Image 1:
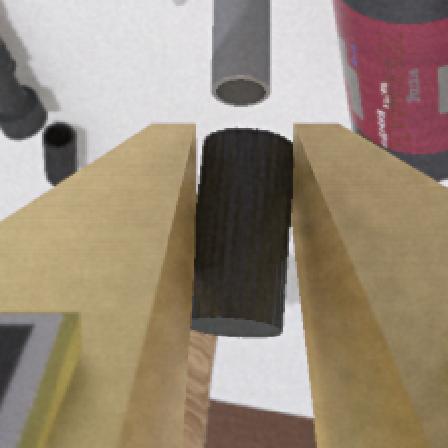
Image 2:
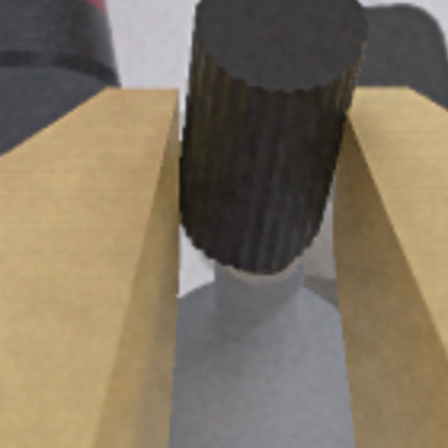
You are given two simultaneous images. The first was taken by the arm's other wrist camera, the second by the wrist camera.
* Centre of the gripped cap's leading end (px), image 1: (249, 146)
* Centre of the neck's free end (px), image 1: (240, 92)
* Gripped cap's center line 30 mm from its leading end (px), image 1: (234, 324)
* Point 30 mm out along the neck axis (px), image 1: (238, 255)
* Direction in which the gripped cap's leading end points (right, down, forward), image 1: [0.09, -0.94, 0.33]
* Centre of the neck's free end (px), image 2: (261, 241)
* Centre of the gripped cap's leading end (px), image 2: (249, 206)
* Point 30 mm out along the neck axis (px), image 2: (271, 104)
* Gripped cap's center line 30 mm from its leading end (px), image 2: (280, 25)
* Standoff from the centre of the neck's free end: 11.1 mm
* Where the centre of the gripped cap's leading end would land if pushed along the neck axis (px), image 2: (247, 251)
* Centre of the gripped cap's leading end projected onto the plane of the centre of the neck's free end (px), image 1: (250, 88)
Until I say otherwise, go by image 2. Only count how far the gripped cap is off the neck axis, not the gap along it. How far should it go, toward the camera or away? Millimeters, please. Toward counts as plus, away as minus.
-1.4 mm
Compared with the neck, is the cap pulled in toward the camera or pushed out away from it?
Pulled in
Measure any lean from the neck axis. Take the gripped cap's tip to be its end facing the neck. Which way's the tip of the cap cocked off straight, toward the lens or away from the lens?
Toward
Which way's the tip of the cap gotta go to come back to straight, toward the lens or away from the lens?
Away
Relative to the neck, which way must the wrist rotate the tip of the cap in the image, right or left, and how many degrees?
Right, 4 degrees
